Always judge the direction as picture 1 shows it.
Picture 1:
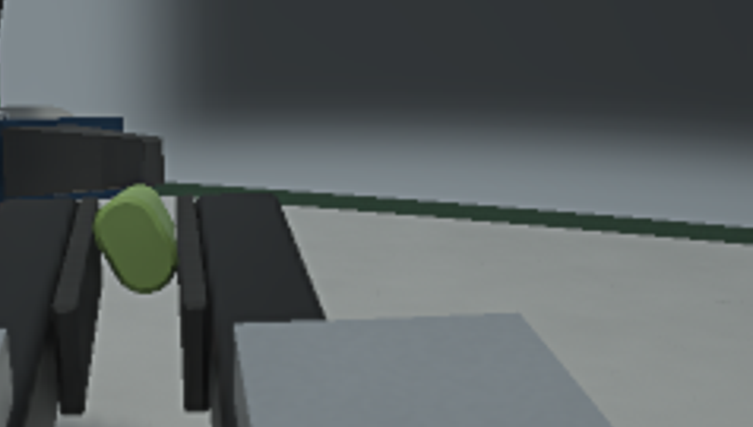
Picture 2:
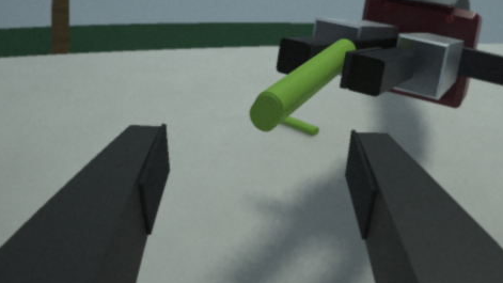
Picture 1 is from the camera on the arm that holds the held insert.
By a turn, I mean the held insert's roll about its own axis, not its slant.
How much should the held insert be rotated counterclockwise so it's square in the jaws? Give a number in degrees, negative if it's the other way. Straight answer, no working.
-28
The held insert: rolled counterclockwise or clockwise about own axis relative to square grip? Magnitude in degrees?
counterclockwise, 28°
